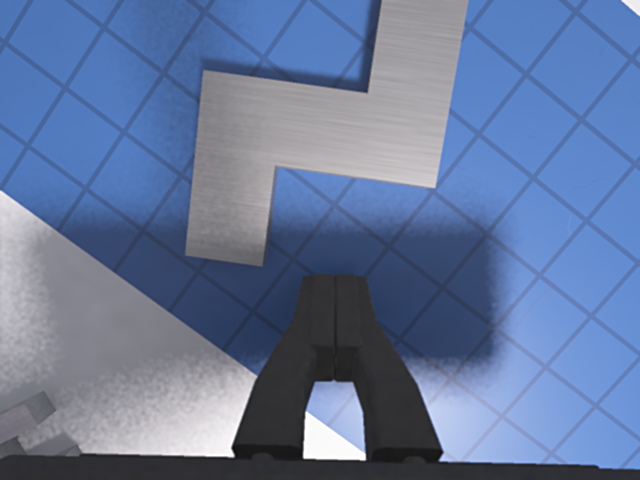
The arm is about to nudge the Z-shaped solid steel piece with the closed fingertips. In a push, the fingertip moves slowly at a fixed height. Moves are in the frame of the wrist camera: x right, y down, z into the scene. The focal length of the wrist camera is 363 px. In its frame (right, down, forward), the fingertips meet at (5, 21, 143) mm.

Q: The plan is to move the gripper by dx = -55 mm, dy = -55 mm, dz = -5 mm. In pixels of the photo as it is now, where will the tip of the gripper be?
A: (189, 151)

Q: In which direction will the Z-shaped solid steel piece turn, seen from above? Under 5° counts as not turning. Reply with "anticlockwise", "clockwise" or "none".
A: clockwise

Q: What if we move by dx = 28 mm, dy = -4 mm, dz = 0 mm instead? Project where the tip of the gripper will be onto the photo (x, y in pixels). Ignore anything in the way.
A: (405, 282)

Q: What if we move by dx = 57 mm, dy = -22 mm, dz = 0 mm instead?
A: (478, 236)

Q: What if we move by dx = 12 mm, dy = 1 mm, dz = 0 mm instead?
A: (363, 295)
